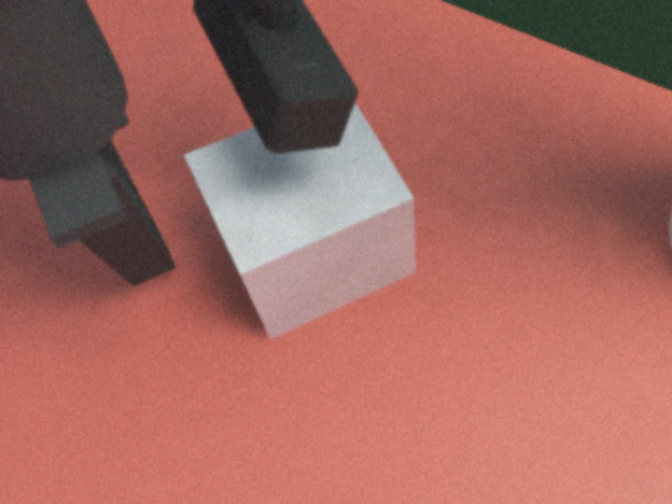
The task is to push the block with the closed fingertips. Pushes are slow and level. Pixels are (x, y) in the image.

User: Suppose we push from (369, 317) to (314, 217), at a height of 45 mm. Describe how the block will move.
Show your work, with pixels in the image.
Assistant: In the image, it goes mostly up.
The center of mass is at (307, 217). Projected to the push's height, it's at (301, 193).
The push's line passes through the center of mass.
Pushing up, through the center of mass, slides it with almost no turn.
Answer: It slides along with almost no turn.
